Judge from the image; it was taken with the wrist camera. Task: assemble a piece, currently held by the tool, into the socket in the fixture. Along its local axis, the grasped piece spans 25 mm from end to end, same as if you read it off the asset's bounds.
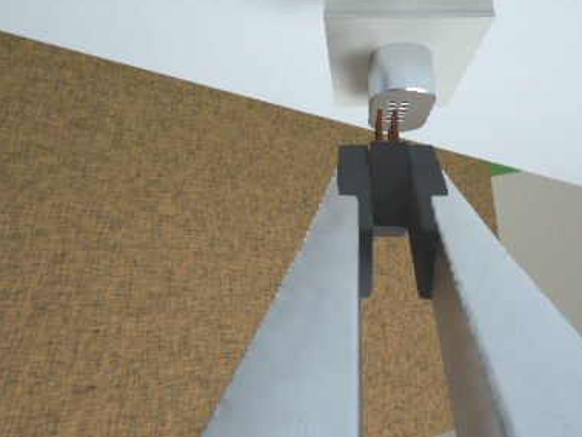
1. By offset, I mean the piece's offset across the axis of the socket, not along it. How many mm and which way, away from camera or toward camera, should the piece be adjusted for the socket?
19.5 mm away from the camera.
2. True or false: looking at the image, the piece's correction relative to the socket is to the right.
True
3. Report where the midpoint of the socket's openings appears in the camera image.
(396, 111)
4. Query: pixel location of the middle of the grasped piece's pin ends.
(385, 121)
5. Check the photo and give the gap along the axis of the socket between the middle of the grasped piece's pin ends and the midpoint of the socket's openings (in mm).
9.6 mm
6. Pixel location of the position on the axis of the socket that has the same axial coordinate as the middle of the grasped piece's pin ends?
(398, 143)
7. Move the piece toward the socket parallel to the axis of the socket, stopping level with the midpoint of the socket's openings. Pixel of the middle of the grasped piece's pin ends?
(383, 85)
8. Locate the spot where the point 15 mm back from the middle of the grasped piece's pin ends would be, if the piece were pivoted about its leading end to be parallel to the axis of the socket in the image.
(387, 184)
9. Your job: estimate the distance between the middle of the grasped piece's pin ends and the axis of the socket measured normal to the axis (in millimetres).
19.7 mm
